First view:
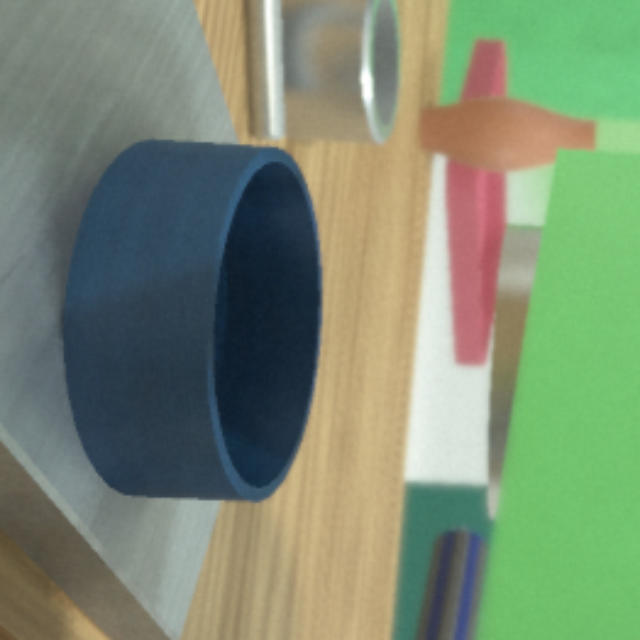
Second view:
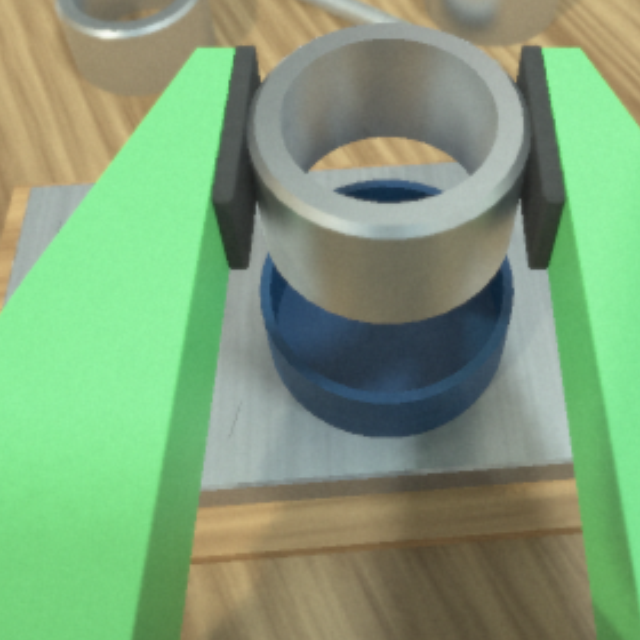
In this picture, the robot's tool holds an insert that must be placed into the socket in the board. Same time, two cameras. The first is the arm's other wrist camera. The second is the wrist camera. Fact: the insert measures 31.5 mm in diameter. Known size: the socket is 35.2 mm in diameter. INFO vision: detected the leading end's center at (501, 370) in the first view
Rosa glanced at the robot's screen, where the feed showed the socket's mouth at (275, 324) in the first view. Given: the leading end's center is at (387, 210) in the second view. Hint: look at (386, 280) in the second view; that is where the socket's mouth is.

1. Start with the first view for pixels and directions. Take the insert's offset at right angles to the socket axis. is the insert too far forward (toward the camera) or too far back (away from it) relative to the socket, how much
too far forward, 3 mm

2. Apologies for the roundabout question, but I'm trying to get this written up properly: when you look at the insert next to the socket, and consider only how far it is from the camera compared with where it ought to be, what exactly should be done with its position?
Move it farther from the camera

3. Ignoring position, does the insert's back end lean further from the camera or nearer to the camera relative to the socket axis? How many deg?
1 degree further

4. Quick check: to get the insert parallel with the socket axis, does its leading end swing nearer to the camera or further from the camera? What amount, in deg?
1 degree further

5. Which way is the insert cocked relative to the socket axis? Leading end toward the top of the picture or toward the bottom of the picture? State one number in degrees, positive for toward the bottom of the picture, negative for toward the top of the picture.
0
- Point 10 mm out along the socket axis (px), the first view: (367, 330)
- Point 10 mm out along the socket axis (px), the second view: (386, 244)
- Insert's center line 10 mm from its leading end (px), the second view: (388, 161)
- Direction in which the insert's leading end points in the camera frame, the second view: [-0.01, 0.66, 0.75]
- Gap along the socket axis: 2.5 cm
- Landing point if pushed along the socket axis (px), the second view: (387, 308)
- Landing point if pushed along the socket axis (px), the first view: (264, 358)
